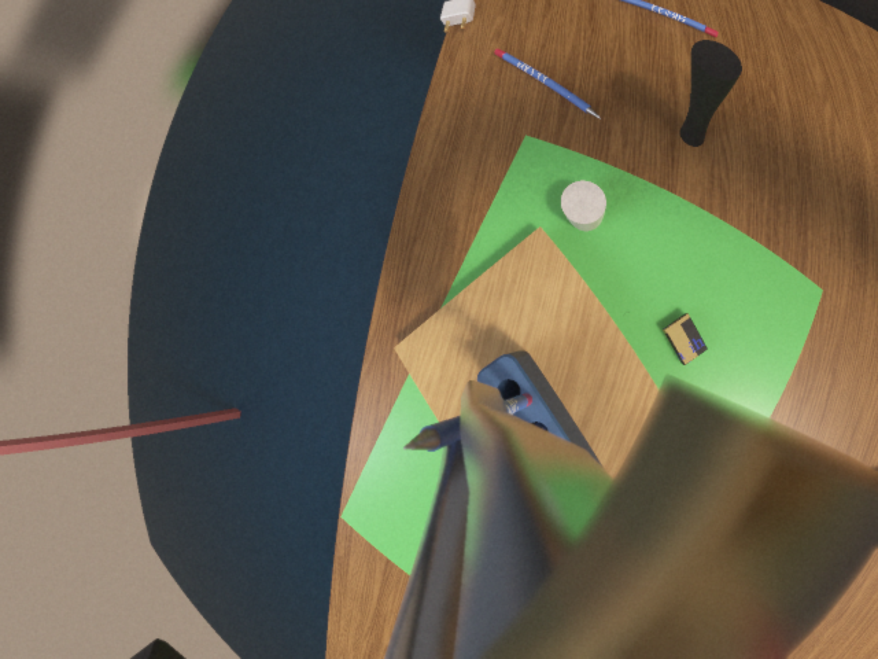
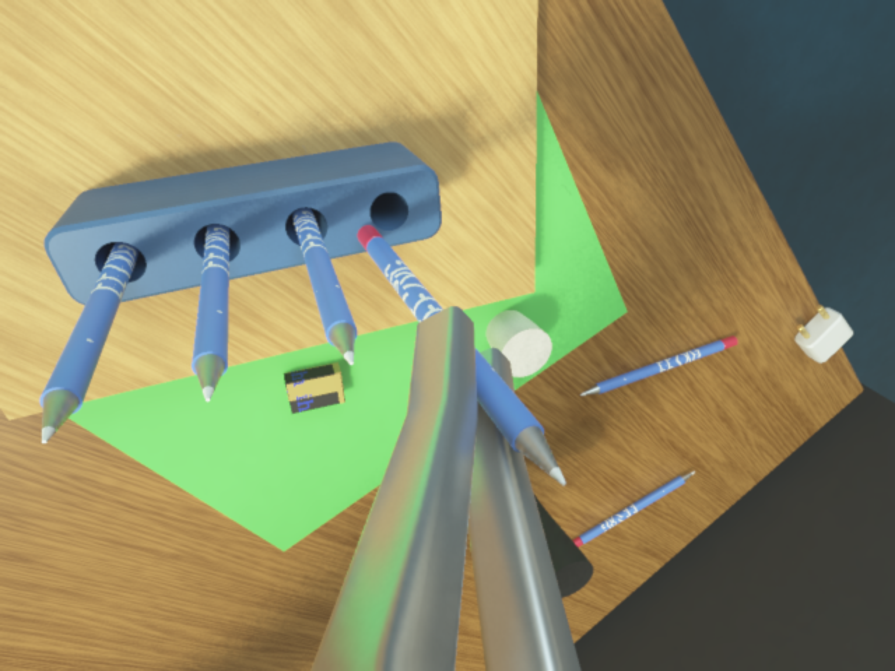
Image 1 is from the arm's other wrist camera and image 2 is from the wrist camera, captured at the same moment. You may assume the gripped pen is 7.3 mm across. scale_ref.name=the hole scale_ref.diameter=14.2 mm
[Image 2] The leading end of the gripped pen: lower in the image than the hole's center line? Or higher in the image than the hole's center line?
Lower
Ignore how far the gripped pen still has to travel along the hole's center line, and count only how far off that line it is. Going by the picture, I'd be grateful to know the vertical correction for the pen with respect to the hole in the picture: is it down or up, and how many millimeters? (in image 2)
Up, 7 mm
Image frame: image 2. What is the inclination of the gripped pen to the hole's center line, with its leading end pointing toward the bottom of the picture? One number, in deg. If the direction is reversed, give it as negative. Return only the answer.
-1.6
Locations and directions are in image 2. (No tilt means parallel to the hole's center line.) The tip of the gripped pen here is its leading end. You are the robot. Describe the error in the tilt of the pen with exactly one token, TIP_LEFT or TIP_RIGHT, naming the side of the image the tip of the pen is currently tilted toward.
TIP_LEFT
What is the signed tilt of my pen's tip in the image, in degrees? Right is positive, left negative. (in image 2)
-4.8°
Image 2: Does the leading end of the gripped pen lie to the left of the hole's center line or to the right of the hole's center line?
Left
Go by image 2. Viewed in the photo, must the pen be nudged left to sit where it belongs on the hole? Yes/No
No
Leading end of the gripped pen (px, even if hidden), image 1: [526, 399]
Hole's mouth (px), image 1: [508, 391]
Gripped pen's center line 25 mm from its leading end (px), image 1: [515, 404]
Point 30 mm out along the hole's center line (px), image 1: [493, 401]
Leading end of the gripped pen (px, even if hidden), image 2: [366, 233]
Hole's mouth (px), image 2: [389, 211]
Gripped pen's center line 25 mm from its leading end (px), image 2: [388, 261]
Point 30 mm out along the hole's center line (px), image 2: [411, 241]
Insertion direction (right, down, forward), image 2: [-0.33, -0.50, 0.80]
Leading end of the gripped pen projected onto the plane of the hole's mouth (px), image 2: [366, 233]
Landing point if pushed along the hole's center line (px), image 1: [526, 399]
